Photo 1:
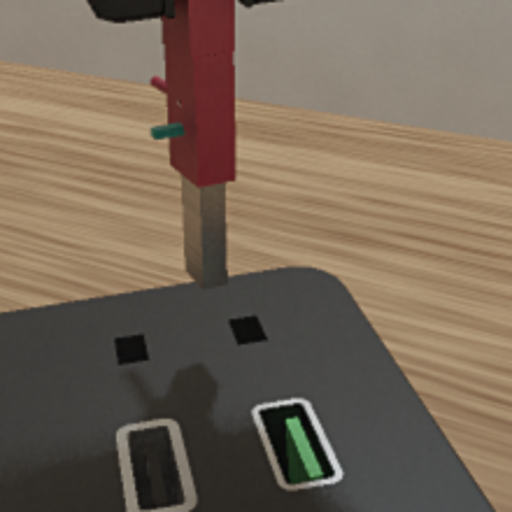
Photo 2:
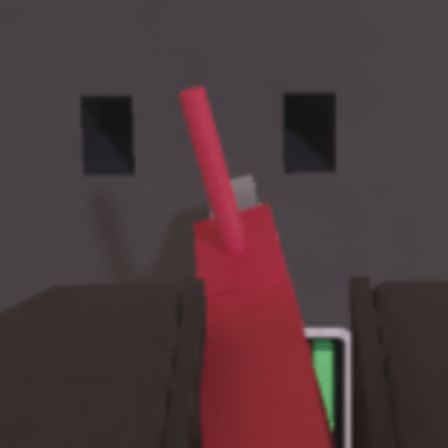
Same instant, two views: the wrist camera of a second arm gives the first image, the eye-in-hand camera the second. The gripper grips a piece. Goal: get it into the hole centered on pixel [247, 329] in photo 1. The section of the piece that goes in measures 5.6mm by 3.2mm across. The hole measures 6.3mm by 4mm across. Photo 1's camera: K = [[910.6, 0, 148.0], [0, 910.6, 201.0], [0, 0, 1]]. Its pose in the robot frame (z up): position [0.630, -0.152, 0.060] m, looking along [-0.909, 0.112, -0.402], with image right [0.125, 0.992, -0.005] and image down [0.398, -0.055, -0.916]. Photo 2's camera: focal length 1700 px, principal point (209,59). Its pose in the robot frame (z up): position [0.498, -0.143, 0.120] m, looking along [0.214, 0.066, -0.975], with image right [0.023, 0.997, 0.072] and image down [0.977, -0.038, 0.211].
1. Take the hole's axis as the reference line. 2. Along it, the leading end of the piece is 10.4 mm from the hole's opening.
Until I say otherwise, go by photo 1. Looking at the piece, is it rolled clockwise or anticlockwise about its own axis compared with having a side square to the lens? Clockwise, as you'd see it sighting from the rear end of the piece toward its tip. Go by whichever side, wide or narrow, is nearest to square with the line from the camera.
anticlockwise
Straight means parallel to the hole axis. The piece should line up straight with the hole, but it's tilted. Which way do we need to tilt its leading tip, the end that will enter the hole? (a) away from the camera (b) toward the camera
a
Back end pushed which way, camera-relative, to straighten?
Toward the camera.
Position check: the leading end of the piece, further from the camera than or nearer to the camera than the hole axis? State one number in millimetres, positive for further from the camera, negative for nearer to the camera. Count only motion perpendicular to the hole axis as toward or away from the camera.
-4
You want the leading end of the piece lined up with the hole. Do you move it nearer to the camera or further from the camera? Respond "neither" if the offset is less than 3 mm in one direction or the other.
further
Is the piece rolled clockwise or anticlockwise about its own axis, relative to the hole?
anticlockwise
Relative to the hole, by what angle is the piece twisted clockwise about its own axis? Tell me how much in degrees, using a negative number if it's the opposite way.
-14.0
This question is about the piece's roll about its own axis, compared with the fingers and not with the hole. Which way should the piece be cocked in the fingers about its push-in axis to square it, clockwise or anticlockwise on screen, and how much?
clockwise, 14.1°
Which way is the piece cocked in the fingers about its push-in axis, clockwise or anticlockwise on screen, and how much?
anticlockwise, 14.1°
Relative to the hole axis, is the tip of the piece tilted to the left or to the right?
left
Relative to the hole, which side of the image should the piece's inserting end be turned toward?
Right
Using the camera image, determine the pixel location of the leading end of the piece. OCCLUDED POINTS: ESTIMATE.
(206,278)
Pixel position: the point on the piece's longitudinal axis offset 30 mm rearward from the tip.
(197,33)
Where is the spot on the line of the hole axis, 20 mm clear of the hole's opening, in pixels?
(236,190)
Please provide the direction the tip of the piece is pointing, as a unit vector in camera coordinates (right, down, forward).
[0.06, 0.93, 0.38]
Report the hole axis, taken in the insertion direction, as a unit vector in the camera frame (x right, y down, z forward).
[0.11, 0.90, 0.41]
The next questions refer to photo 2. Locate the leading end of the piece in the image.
(239,216)
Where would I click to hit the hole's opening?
(309,133)
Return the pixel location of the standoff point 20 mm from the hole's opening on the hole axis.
(316,212)
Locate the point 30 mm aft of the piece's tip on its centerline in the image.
(263,369)
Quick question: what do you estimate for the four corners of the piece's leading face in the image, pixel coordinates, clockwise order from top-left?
(206,185), (251,173), (271,246), (227,258)
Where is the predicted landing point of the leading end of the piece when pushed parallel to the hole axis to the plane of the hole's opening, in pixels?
(241,174)
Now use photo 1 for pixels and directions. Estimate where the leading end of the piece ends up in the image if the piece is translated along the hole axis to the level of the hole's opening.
(213,349)
